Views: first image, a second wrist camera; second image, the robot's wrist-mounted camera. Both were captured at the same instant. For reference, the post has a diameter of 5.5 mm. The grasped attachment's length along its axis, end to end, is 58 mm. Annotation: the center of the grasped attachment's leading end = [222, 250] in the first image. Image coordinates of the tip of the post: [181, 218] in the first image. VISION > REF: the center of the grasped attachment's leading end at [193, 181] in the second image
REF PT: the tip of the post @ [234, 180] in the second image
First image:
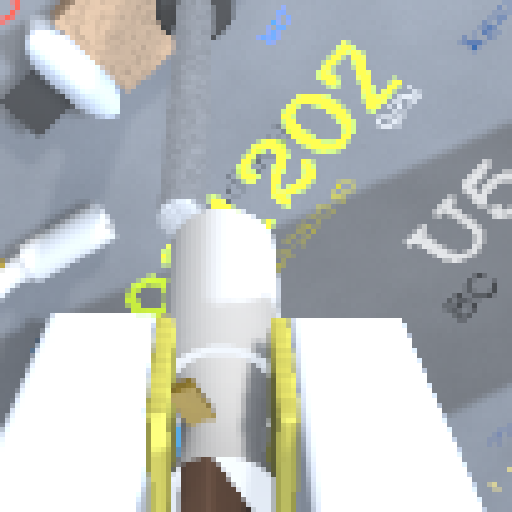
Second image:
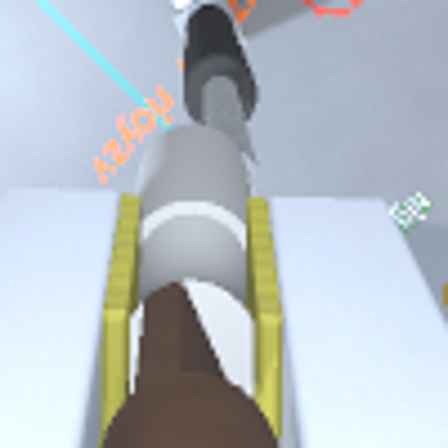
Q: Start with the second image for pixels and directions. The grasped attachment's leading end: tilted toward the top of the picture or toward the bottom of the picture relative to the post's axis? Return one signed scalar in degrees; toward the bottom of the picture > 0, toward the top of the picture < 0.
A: -3.6
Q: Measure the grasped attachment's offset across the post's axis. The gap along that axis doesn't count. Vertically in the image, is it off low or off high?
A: High
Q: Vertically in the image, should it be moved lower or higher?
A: Lower
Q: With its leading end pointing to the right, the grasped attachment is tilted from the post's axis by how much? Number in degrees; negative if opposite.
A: 0.3
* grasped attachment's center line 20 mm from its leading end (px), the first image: [221, 371]
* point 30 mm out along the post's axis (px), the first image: [170, 415]
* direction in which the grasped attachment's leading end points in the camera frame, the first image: [0.13, -0.53, 0.84]
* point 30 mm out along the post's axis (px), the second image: [251, 281]
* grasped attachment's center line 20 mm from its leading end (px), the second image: [192, 260]
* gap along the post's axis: 5 mm
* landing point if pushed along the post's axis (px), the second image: [193, 170]
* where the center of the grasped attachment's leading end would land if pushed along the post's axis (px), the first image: [222, 225]
